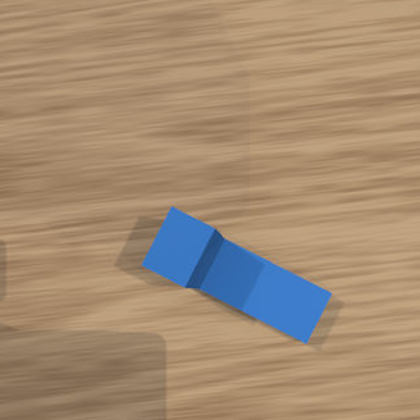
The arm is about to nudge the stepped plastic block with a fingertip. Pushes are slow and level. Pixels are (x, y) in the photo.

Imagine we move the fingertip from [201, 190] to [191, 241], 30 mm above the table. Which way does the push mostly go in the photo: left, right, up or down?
down

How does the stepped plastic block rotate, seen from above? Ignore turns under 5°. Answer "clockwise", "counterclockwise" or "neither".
counterclockwise
